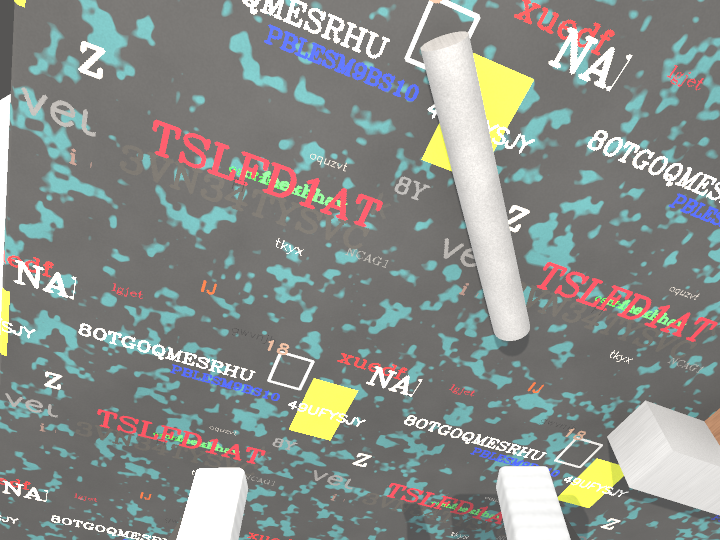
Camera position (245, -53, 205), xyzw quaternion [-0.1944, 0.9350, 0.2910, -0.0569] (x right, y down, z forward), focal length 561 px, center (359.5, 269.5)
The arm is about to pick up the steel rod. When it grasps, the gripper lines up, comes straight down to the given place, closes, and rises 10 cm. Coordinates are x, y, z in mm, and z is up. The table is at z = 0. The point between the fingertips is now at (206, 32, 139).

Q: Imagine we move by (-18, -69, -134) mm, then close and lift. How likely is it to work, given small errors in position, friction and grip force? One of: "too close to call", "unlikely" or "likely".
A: unlikely

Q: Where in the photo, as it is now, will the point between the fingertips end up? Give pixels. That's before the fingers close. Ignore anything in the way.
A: (500, 22)

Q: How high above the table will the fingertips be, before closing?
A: 5 mm

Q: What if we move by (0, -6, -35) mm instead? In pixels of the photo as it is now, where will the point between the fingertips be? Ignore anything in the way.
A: (380, 334)

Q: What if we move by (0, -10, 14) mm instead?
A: (398, 517)
